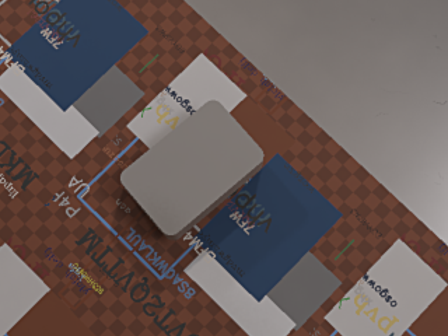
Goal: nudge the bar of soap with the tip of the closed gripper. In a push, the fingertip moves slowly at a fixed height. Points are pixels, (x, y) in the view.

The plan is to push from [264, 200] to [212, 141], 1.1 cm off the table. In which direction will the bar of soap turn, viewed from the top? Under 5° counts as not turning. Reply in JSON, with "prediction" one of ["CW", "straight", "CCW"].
{"prediction": "CCW"}
